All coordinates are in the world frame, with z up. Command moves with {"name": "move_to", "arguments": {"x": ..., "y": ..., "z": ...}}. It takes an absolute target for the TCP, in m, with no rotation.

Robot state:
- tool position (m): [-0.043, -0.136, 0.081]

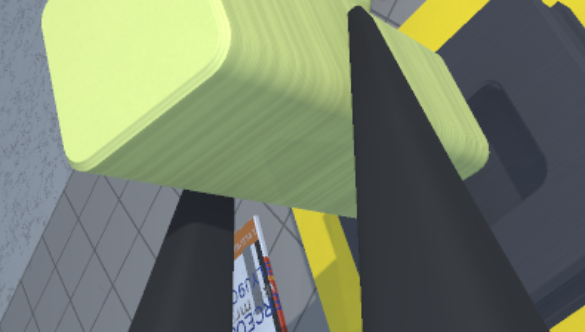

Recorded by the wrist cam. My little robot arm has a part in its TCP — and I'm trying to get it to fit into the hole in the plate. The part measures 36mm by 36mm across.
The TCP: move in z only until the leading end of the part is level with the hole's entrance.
{"name": "move_to", "arguments": {"x": -0.043, "y": -0.136, "z": 0.050}}
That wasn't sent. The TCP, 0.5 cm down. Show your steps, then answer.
Now at [-0.043, -0.136, 0.081]
Move by [0.000, 0.000, -0.005]
x: -0.043 + 0.000 = -0.043
y: -0.136 + 0.000 = -0.136
z: 0.081 - 0.005 = 0.076
Final answer: {"name": "move_to", "arguments": {"x": -0.043, "y": -0.136, "z": 0.076}}
